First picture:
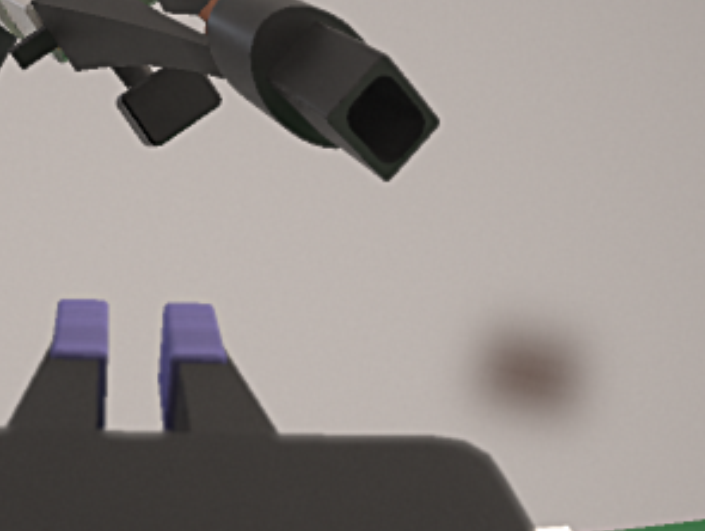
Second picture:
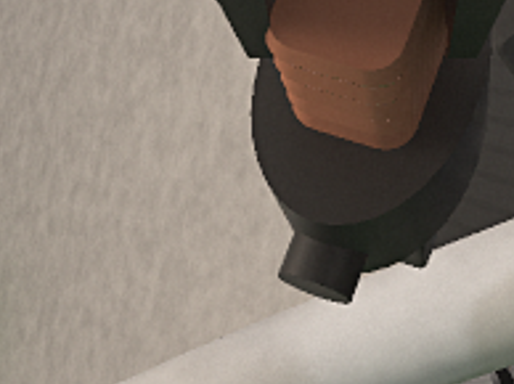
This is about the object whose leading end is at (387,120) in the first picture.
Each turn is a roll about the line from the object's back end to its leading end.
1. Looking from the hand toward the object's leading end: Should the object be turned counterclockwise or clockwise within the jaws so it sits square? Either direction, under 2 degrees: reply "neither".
counterclockwise
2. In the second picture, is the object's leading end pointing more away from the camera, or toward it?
away
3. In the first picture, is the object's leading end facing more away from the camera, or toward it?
toward
